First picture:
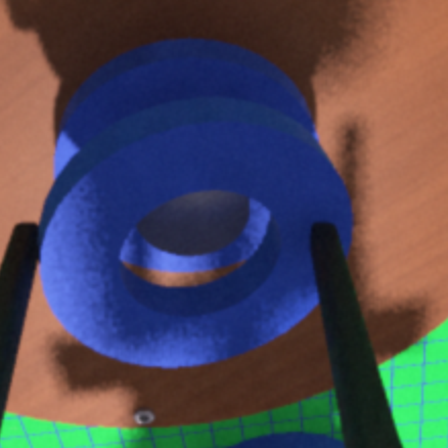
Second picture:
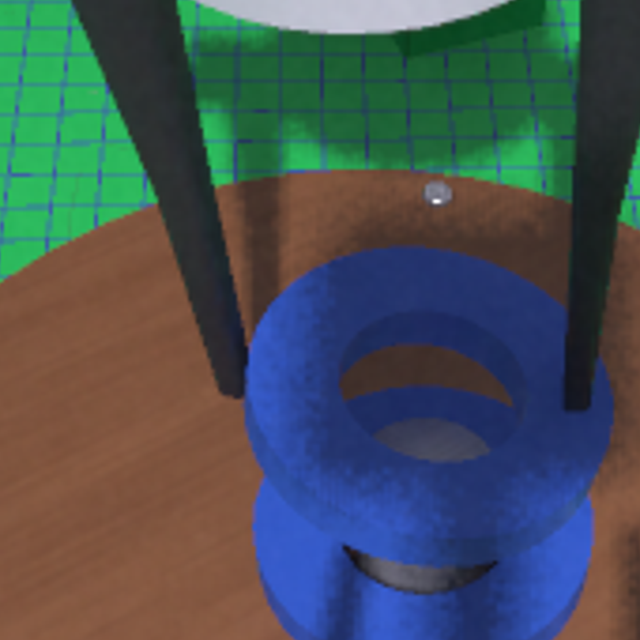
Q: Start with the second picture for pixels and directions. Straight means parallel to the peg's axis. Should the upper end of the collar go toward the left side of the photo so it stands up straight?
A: Yes
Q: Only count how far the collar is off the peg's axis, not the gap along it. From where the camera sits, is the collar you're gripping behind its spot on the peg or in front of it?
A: Behind
